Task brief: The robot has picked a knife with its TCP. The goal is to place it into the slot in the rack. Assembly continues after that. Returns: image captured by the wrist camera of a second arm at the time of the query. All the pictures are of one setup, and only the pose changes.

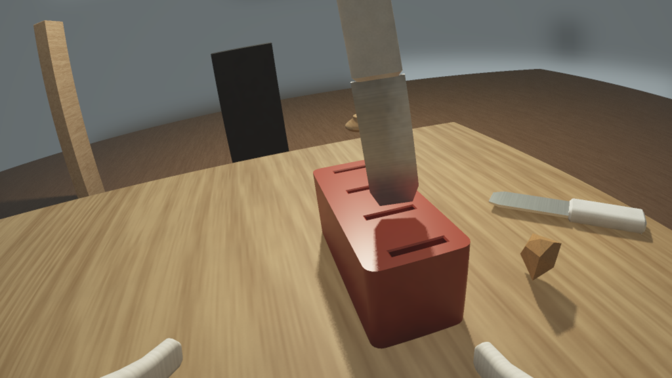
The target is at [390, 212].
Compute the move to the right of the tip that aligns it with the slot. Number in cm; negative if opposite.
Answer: -0.3

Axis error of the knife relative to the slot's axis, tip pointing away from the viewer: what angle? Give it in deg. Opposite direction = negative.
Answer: 1.5

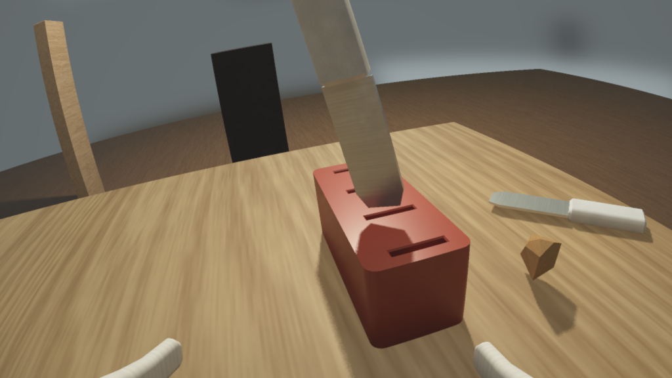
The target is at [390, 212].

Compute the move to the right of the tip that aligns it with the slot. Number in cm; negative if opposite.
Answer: 0.3

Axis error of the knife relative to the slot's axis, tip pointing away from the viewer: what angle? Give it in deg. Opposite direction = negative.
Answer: 1.5

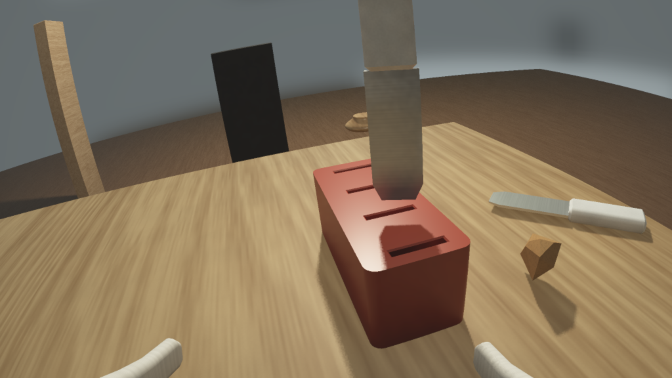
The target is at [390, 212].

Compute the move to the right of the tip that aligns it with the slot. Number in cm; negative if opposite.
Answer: -0.4

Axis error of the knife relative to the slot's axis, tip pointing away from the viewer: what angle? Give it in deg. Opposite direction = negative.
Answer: 0.6

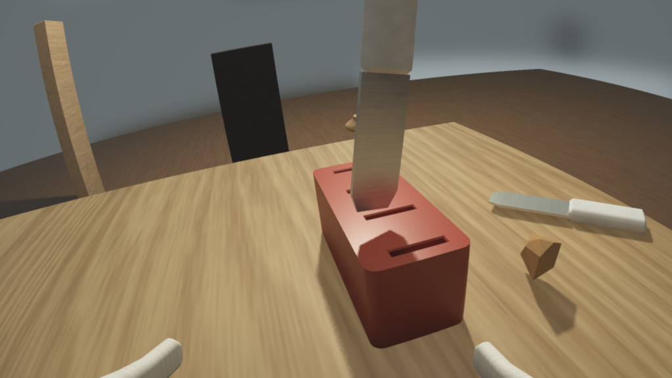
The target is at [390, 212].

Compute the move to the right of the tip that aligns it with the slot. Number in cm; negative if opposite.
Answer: 0.8

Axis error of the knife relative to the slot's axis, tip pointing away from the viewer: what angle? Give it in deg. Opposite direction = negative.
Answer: -3.6

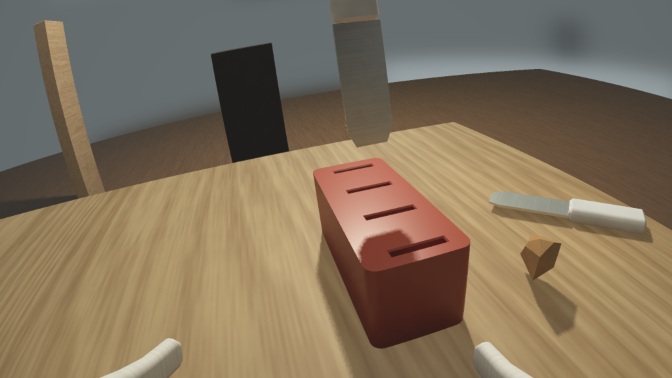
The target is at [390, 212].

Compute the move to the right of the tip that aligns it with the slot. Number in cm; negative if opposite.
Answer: 0.6

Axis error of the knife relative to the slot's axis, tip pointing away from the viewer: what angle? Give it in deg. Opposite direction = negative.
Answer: -2.6

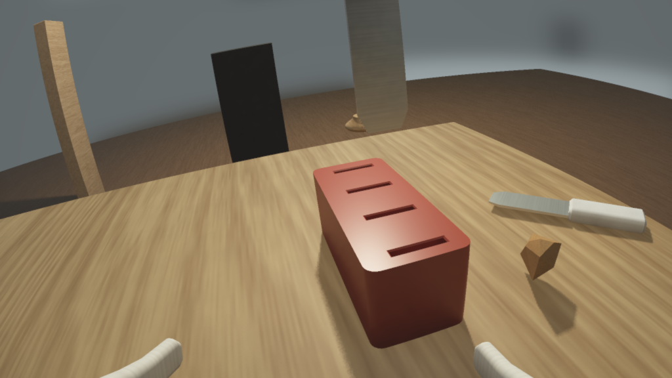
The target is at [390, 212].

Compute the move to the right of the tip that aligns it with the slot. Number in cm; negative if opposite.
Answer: 0.0

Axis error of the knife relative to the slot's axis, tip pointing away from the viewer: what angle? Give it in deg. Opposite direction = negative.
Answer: 0.0

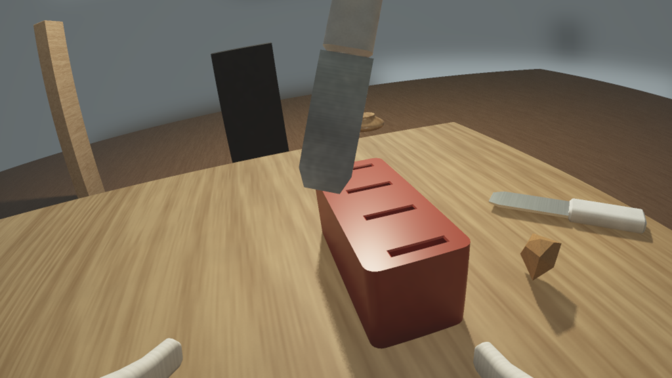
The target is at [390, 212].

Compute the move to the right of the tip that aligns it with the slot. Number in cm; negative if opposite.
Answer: 3.0

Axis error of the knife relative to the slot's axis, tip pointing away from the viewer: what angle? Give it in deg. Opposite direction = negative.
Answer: -15.2

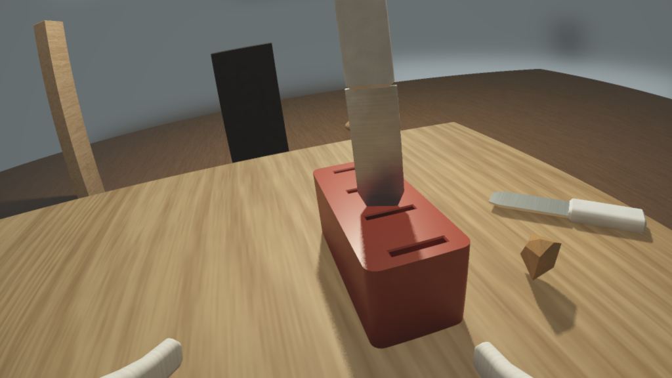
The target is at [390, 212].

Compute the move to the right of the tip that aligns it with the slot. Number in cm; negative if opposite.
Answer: 0.4

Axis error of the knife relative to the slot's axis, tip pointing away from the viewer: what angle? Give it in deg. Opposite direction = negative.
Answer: 2.2
